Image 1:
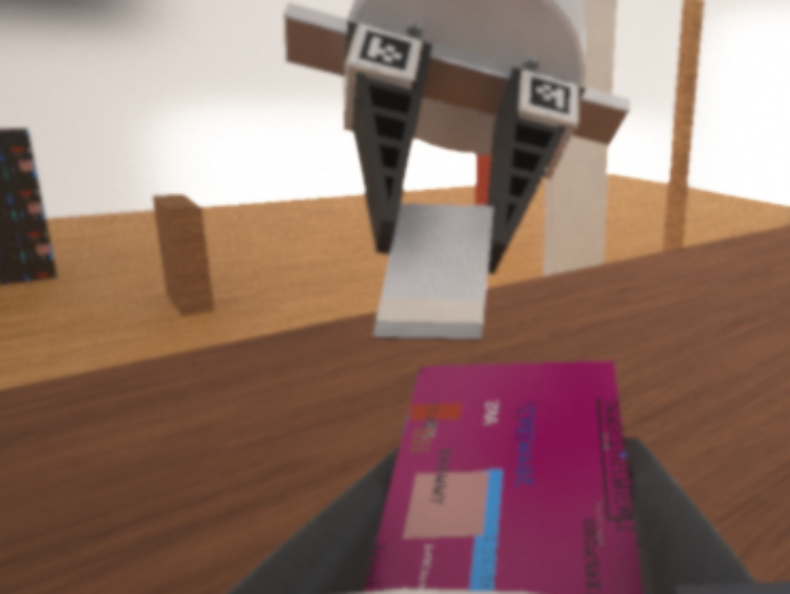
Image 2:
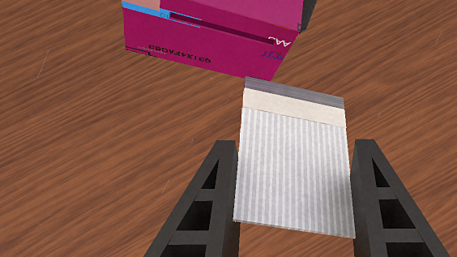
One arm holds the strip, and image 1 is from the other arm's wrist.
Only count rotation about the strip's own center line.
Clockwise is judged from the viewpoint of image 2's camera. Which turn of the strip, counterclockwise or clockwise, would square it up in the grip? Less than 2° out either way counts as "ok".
counterclockwise
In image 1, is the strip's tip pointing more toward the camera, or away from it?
toward
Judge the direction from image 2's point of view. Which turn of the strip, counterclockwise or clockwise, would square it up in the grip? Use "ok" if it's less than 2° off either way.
counterclockwise
